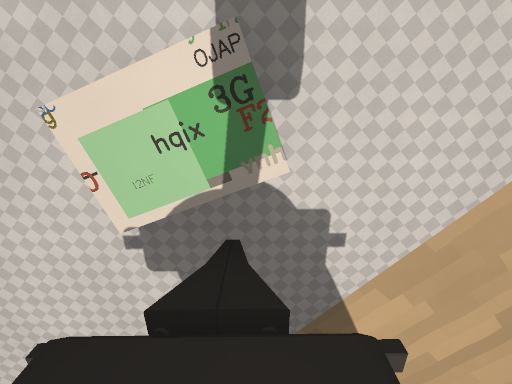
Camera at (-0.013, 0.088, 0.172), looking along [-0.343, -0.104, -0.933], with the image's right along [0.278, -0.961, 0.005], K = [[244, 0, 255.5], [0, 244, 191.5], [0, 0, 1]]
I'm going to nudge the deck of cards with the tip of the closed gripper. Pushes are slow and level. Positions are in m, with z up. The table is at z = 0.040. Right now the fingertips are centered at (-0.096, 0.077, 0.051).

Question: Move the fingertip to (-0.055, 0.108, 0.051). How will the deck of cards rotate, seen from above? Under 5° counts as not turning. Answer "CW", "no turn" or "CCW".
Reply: no turn

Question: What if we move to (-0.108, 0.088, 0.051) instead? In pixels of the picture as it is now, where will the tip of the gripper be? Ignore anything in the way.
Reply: (210, 262)
